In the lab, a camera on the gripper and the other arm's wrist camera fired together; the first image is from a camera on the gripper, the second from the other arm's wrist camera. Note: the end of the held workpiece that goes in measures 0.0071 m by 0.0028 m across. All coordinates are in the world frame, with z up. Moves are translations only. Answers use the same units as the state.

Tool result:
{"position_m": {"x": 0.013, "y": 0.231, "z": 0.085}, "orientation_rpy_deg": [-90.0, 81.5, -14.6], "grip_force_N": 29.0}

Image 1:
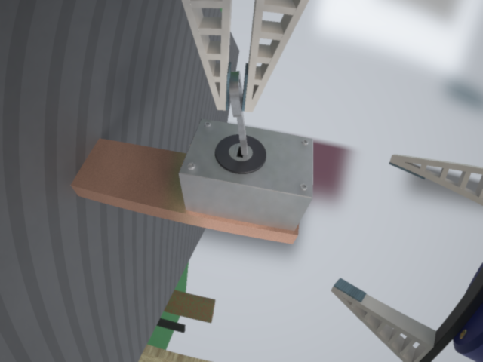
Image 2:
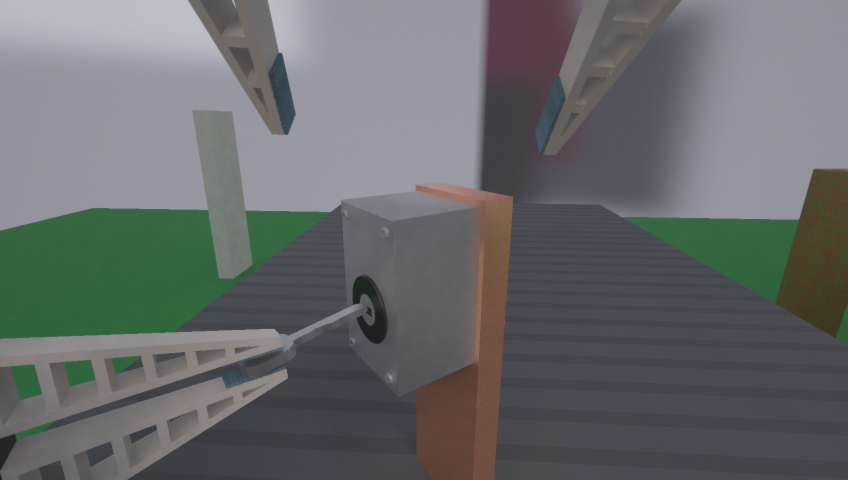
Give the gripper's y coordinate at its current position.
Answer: 0.231
